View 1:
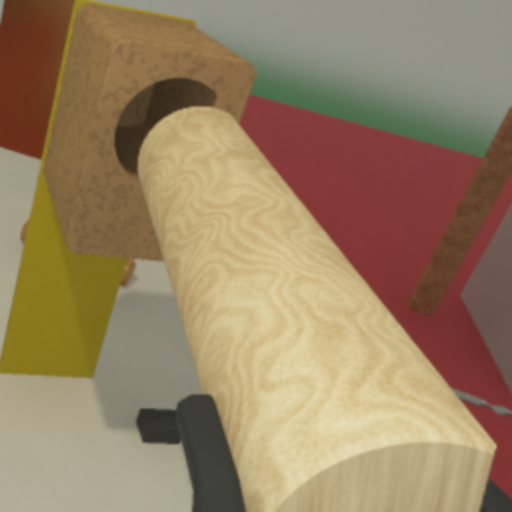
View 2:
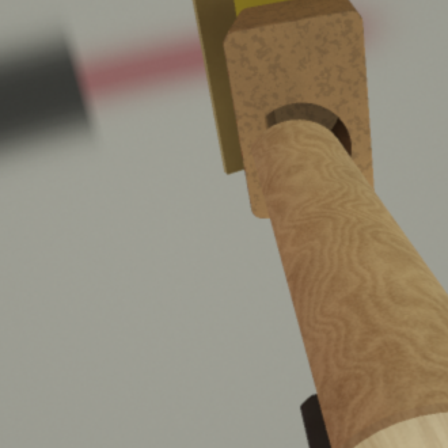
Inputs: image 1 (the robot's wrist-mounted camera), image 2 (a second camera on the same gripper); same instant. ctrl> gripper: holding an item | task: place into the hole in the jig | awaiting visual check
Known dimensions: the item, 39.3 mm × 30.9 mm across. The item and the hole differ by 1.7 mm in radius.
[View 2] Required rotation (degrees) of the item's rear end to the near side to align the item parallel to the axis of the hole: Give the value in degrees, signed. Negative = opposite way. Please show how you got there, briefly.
Leading end at (293, 167)
50 mm back along its center line: (319, 226)
If it were straight, that would be at (294, 228)
The difference has a component of 0.7 px to the near side
At about 2.81 px/mm, that's 0.7 / 2.81 = 0.2 mm
Its rear end leans asin(0.2 / 50) = 0° that way
So: 0
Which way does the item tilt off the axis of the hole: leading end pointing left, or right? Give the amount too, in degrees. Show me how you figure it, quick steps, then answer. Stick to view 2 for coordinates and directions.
Leading end at (293, 167)
50 mm back along its center line: (319, 226)
If it were straight, that would be at (294, 228)
The difference has a component of 25.4 px right
At about 3.26 px/mm, that's 25.4 / 3.26 = 7.8 mm
Its rear end leans asin(7.8 / 50) = 9° that way, so its leading end points left
So: left, 9°
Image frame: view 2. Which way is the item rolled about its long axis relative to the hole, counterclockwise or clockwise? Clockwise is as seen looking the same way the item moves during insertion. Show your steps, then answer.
Across its leading end, its midline runs from (260, 183) to (328, 151)
Matched to the hole, that would run from (257, 174) to (330, 160)
So it's rolled about 17° counterclockwise
So: counterclockwise
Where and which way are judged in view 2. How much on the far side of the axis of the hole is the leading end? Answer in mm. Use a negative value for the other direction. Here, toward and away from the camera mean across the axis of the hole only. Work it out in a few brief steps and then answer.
View 2: leading end at (293, 167), hole at (300, 151)
View 1: leading end at (195, 161), hole at (171, 134)
Let g be the gap along the axis, d the offset away from view 2's camera, and s the offset to the right in view 2
s ≈ -2.6 mm
In view 2 it looks 6.2 mm out along the axis: 0.36 g + 0.93 d + 0.01 s = 6.2
In view 1 it looks 12.3 mm out along the axis: 0.47 g - 0.47 d - 0.75 s = 12.3
Solving: g = 20.7 mm, d = -1.3 mm
So: -1.3
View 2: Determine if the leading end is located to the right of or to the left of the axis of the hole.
left
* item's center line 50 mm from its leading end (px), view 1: (231, 229)
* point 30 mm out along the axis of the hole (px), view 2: (300, 179)
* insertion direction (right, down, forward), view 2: [0.15, -0.44, 0.89]
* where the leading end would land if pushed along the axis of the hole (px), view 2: (293, 148)
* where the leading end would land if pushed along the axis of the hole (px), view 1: (176, 139)
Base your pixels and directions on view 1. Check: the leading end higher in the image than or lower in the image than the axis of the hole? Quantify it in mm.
lower, 1.9 mm
